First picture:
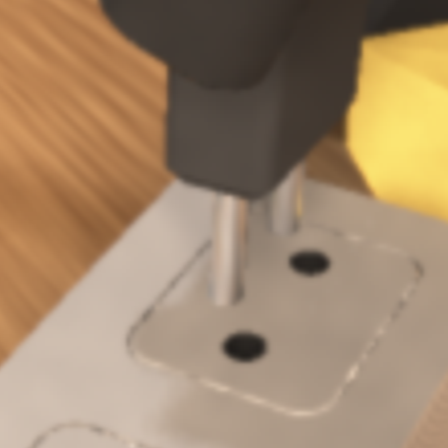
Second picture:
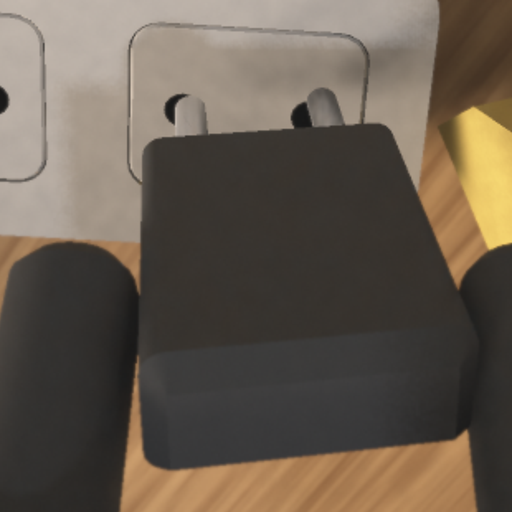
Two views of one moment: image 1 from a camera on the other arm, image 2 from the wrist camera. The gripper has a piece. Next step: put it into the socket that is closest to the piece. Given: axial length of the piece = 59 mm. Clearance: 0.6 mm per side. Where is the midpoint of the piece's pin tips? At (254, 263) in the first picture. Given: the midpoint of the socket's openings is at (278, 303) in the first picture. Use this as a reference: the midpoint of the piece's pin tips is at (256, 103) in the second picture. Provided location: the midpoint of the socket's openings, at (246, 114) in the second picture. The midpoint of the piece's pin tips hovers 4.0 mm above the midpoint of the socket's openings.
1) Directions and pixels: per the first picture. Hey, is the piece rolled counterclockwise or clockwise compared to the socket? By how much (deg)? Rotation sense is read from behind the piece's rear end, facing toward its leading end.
4° counterclockwise

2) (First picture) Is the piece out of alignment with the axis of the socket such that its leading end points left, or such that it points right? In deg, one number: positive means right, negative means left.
-3

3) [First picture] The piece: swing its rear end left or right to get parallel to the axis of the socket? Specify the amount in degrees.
3° left

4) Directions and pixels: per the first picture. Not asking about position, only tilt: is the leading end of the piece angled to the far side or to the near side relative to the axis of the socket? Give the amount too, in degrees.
7° to the near side

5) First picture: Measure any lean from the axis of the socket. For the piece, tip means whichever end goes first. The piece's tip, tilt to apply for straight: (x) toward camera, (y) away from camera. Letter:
y

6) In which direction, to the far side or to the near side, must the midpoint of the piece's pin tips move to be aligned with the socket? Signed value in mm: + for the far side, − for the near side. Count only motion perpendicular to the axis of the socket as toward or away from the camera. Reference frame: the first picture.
-3.1

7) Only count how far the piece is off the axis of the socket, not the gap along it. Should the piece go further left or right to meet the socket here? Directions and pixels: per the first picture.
right

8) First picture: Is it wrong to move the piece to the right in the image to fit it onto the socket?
No

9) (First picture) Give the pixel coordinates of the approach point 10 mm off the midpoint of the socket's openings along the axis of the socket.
(280, 241)

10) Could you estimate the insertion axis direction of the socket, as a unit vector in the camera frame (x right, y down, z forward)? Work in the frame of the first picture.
[-0.01, 0.66, 0.75]

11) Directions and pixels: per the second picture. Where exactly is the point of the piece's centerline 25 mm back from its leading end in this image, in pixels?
(275, 203)

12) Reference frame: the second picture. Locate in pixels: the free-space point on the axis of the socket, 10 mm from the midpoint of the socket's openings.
(242, 149)

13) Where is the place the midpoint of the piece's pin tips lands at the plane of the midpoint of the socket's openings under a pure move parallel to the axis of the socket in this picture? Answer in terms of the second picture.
(257, 90)

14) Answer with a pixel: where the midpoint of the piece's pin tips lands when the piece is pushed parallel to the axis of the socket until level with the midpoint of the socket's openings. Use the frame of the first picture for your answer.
(254, 287)
